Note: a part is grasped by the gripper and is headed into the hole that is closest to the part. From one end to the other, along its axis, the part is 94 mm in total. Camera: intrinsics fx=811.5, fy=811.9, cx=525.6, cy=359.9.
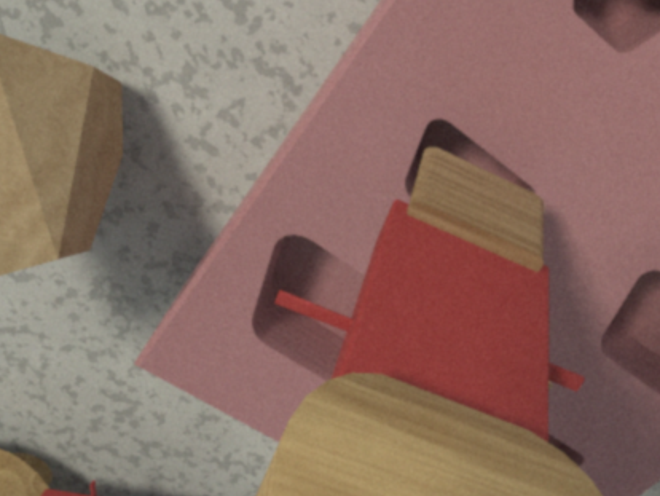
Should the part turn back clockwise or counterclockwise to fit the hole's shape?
clockwise
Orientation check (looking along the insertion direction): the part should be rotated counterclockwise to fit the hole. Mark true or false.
False
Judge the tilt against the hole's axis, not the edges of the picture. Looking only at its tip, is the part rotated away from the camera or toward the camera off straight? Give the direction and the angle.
Toward the camera, 3°
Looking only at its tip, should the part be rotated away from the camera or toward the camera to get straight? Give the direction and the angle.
Away from the camera, 3°
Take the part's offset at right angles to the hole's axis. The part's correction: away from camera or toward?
Away from the camera.
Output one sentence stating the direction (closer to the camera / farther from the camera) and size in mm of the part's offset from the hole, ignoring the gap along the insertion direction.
The part is 2.1 mm closer to the camera.
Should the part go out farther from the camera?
Yes
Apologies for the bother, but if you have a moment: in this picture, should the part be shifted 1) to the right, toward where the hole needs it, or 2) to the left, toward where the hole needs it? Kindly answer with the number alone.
2
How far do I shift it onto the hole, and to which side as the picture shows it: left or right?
1.7 mm to the left
